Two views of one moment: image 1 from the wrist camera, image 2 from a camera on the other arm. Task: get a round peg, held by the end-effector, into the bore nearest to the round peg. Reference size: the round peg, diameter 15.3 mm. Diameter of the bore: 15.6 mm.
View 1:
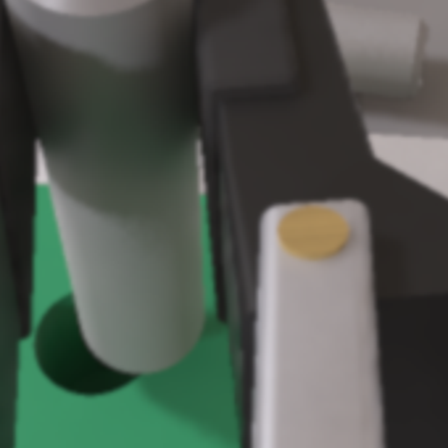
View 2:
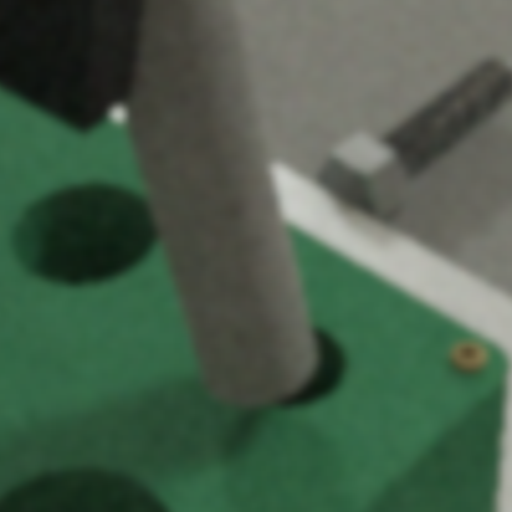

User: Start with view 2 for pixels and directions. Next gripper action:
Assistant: Swing the round peg's rear end 7° right and 4° towards the camera, pivoting on its leading end. Move the round peg 0.39 cm right and 0.52 cm away from the camera. Then guide it straight in.
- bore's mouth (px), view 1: (94, 340)
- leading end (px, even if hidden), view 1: (143, 319)
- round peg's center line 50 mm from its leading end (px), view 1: (119, 132)
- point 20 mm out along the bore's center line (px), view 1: (78, 258)
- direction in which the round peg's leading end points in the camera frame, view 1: [-0.02, 0.48, 0.88]
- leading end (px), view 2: (261, 372)
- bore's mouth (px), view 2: (289, 364)
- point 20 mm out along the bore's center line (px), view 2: (282, 258)
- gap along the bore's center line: 0.46 cm
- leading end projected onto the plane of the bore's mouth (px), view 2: (263, 395)
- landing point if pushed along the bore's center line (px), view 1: (145, 336)
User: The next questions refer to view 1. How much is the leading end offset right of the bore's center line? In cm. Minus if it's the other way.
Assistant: 0.64
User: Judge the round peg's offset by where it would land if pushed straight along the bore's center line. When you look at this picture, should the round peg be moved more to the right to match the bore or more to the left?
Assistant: left
